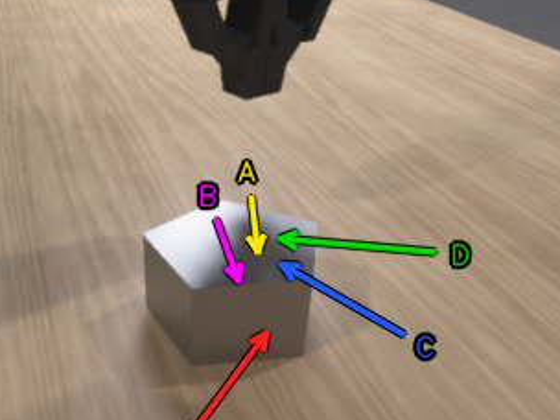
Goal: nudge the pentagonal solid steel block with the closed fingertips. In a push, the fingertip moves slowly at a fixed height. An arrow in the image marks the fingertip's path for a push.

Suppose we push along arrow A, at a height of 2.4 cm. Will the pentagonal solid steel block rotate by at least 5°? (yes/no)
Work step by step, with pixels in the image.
The push goes from [251, 197] to [257, 251].
In the image, it goes mostly down.
The center of mass is at [234, 280]. Projected to the push's height, it's at [235, 261].
The push's line passes right of the center of mass.
Pushing down, right of the center of mass, turns it clockwise.
Answer: yes
